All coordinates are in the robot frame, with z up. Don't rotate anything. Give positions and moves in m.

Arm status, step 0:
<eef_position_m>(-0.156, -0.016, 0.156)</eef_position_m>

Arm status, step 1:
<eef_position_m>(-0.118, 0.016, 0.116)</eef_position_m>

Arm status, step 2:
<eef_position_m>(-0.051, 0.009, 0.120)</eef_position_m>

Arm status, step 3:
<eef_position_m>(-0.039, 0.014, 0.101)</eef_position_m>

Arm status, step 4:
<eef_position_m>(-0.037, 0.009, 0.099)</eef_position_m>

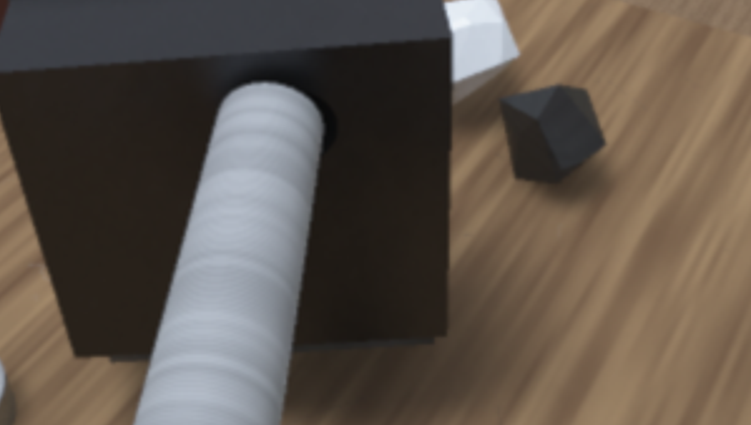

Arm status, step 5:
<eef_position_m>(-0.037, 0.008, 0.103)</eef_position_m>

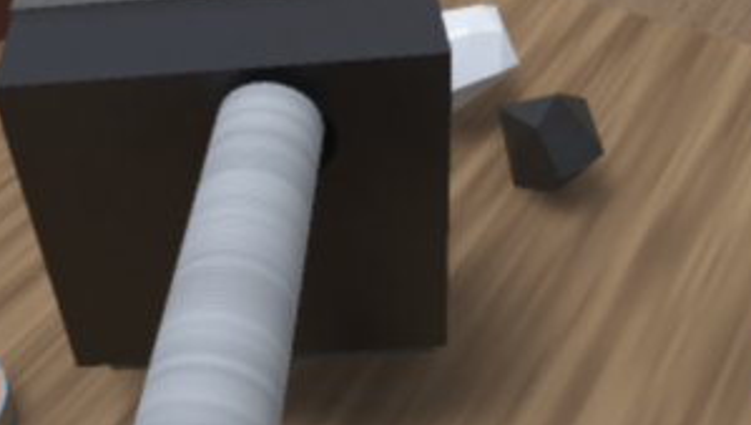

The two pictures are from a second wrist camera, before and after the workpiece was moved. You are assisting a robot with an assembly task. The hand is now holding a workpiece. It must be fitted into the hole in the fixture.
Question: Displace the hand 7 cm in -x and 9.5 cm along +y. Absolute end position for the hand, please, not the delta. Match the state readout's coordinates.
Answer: (-0.107, 0.103, 0.103)
